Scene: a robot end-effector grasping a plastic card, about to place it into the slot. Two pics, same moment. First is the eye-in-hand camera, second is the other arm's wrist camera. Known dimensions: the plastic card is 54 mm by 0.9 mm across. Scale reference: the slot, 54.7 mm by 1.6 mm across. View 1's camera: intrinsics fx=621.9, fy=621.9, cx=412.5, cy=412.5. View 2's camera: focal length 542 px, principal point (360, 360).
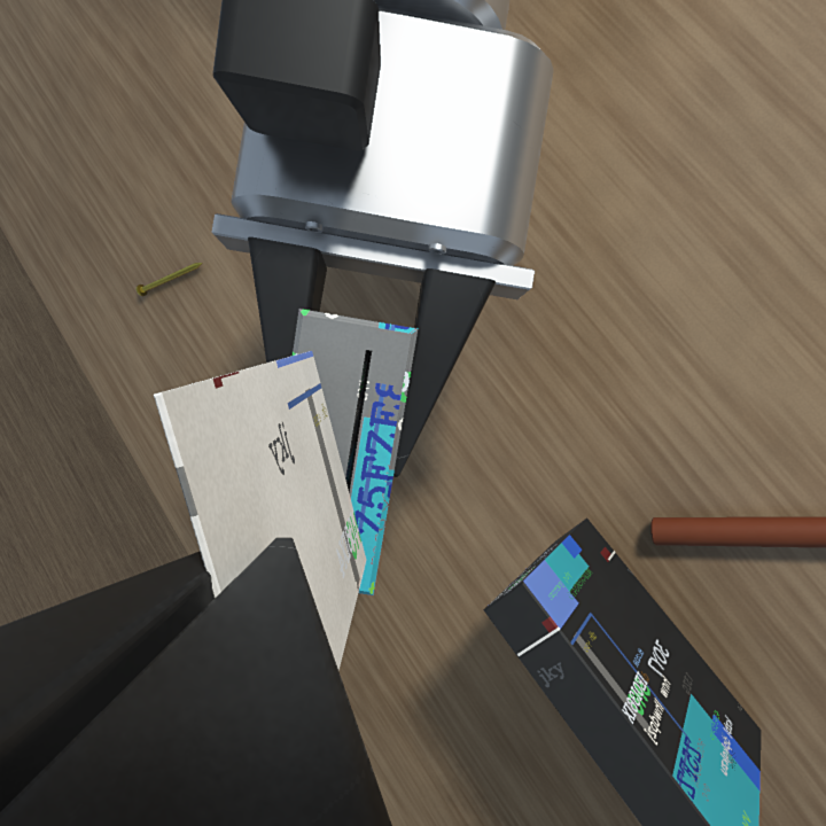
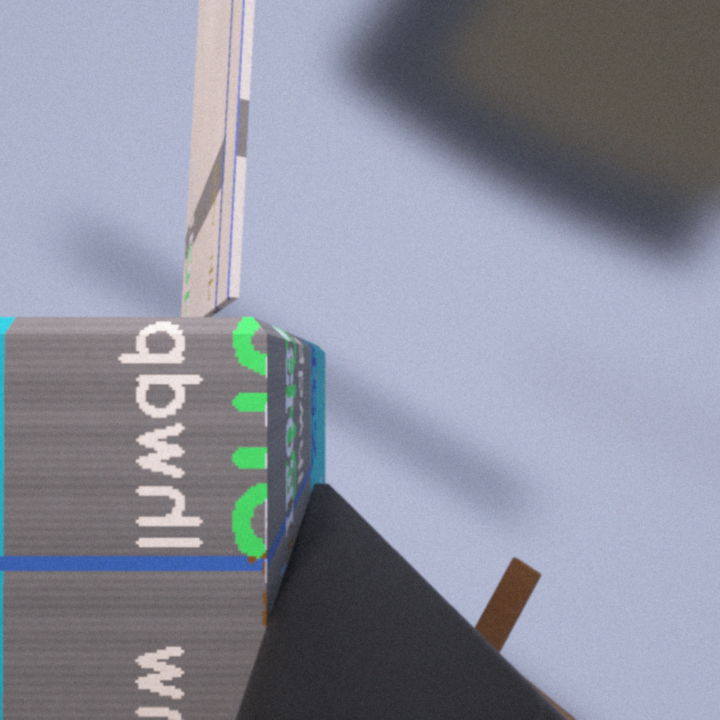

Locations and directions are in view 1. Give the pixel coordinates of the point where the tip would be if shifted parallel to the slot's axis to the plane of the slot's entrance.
(339, 456)
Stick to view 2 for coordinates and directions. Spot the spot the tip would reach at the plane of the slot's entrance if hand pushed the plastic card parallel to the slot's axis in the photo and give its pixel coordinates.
(199, 337)
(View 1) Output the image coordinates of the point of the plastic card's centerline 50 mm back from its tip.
(296, 524)
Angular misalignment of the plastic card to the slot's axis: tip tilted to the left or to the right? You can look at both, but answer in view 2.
left
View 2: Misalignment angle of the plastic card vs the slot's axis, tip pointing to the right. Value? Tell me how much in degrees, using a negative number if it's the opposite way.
-3
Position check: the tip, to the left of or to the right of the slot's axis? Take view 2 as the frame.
right
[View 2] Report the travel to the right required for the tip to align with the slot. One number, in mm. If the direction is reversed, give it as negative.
-3.0
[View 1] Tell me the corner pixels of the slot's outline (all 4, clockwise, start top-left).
(365, 352), (371, 353), (338, 560), (332, 559)
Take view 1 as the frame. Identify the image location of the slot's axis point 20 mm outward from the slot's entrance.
(345, 476)
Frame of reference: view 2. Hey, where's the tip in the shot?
(199, 323)
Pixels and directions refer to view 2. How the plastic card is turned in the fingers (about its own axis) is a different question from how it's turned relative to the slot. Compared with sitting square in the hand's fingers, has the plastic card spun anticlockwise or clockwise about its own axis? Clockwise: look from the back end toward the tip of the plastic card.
anticlockwise
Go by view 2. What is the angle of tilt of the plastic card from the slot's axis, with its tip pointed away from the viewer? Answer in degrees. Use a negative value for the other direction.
-1
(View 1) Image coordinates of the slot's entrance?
(351, 458)
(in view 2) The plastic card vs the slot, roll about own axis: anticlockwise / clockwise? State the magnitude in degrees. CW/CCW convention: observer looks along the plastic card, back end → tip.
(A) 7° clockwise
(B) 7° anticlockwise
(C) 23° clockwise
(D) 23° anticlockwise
D
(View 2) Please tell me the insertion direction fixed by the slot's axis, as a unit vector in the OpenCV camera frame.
[0.00, 1.00, -0.01]
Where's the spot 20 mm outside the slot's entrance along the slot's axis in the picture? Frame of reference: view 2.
(177, 193)
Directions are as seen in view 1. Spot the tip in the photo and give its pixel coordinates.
(338, 458)
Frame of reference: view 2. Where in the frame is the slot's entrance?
(176, 337)
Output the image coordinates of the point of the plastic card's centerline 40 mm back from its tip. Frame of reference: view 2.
(215, 42)
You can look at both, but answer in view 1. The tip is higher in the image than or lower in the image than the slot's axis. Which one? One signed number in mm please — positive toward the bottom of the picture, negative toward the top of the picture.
-0.5
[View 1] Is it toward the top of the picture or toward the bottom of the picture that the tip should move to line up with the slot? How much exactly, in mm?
down, 0.5 mm
